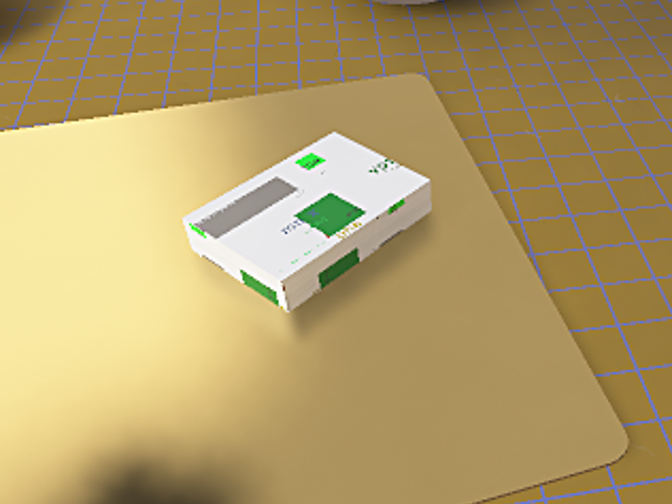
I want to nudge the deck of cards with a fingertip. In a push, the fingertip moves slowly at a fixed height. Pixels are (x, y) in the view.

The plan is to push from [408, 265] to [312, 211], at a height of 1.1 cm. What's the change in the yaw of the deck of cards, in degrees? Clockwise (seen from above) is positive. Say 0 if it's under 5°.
0
